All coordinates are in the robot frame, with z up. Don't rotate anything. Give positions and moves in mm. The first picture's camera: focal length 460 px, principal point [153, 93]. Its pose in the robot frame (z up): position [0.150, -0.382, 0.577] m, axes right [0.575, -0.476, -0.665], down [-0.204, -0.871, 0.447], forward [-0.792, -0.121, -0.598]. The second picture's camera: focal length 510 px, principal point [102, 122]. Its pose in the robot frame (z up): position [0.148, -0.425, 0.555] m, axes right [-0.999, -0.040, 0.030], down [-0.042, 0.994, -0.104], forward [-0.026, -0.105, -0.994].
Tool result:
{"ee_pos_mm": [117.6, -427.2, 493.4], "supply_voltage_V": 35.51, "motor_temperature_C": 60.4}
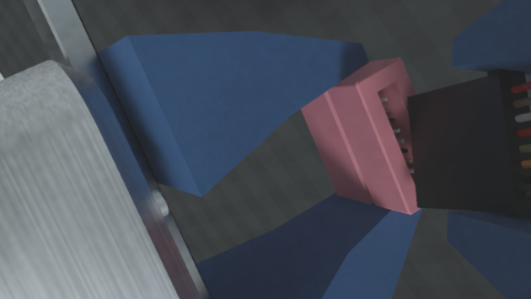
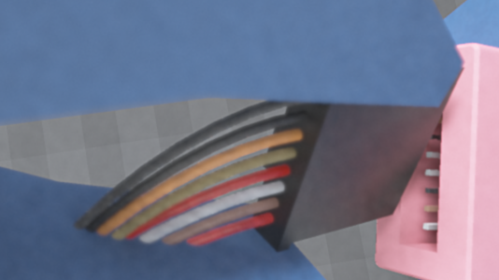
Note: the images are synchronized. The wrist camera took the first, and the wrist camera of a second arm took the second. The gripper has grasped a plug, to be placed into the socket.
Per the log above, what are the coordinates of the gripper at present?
[117.6, -427.2, 493.4]
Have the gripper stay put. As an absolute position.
[117.6, -427.2, 493.4]
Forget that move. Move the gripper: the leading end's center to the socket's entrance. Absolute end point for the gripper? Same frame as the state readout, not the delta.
[115.4, -423.8, 492.1]
